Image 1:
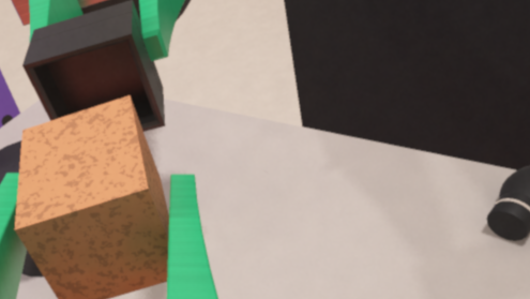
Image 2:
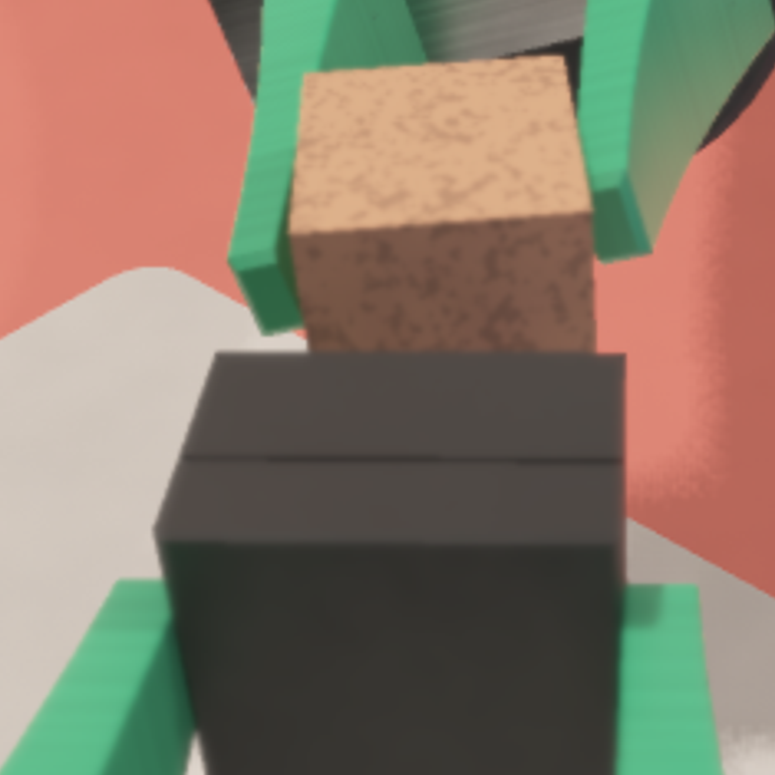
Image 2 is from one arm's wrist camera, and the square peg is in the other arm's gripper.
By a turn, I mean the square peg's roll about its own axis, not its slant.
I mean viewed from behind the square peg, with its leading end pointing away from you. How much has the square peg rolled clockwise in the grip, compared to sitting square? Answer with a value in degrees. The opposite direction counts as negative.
-14.7
